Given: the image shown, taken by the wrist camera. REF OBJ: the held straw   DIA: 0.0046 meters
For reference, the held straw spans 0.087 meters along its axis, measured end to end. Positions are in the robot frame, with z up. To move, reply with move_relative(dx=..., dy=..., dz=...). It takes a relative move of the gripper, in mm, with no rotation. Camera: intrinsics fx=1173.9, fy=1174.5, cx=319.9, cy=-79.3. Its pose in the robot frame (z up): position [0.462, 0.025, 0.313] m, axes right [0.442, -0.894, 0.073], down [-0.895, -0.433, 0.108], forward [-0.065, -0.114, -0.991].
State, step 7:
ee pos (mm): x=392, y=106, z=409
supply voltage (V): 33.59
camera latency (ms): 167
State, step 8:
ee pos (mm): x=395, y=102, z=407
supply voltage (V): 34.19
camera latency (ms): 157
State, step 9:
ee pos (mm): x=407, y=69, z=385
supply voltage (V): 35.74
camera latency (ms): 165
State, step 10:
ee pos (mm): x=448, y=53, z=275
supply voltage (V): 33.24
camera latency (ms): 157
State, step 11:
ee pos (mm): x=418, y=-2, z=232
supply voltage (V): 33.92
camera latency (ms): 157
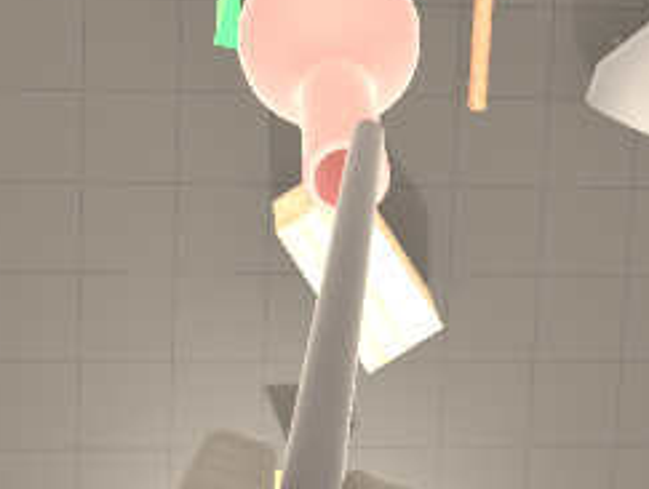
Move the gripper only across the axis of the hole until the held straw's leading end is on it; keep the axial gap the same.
move_relative(dx=-7, dy=-1, dz=-1)

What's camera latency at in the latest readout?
157 ms
